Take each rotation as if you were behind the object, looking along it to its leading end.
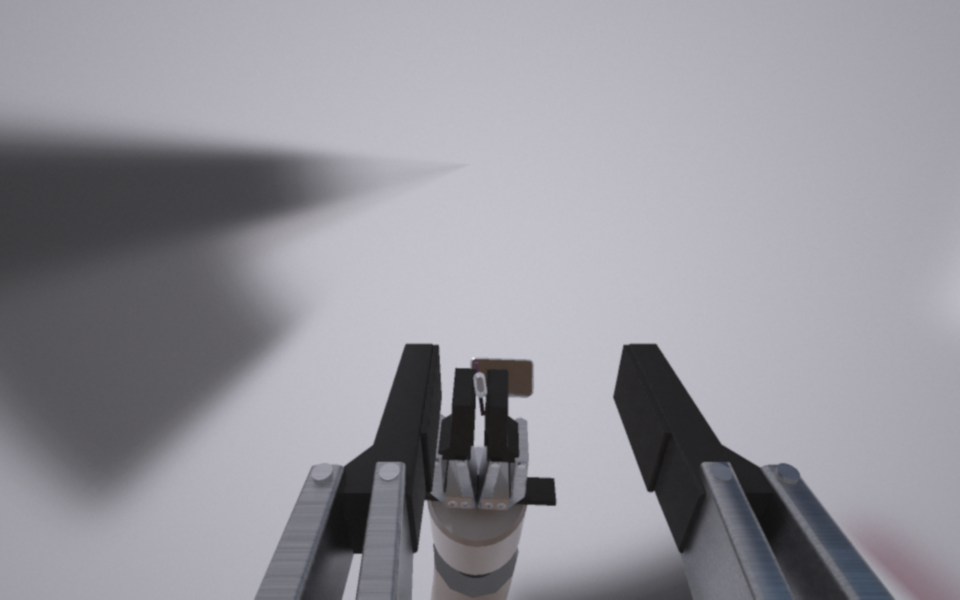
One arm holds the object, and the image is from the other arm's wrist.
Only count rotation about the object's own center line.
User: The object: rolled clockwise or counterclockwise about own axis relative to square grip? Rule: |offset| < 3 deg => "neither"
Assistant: Clockwise
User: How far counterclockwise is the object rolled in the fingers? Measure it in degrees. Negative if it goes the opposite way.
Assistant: -10
